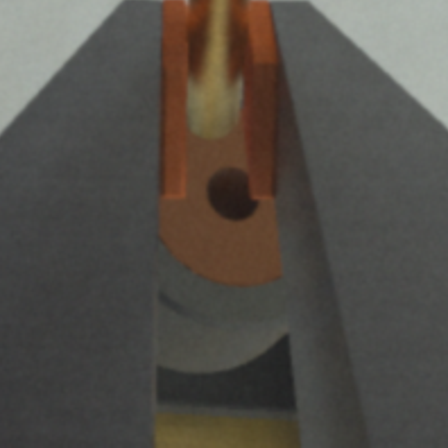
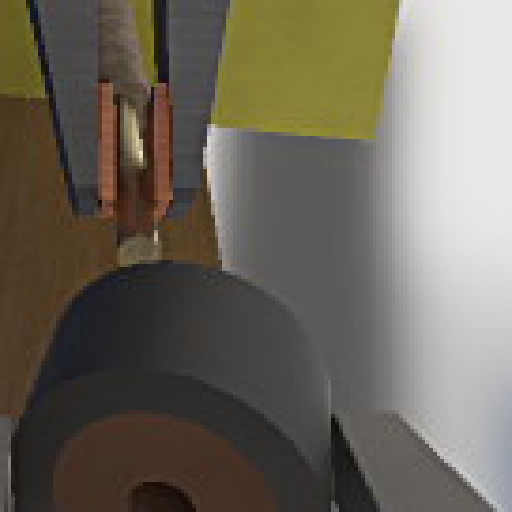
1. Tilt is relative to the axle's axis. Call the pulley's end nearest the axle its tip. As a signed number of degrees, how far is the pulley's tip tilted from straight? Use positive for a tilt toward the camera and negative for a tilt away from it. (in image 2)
-3°

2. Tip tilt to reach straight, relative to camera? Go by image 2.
3° toward the camera.

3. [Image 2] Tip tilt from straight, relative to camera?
3° away from the camera.

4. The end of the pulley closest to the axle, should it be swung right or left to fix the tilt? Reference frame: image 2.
It should be swung left.

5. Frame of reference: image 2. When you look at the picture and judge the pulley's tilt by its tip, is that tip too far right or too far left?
The tip is too far right.

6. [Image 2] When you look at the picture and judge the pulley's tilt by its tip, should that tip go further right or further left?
The tip should go further left.

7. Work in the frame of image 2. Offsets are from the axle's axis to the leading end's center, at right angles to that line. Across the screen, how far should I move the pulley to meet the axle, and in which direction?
3.2 mm to the left

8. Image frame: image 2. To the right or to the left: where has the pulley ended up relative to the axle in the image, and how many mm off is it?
To the right, 3.2 mm

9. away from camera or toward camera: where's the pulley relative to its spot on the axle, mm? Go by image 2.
away from camera, 0.7 mm

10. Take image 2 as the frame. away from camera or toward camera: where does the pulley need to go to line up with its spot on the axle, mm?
toward camera, 0.7 mm
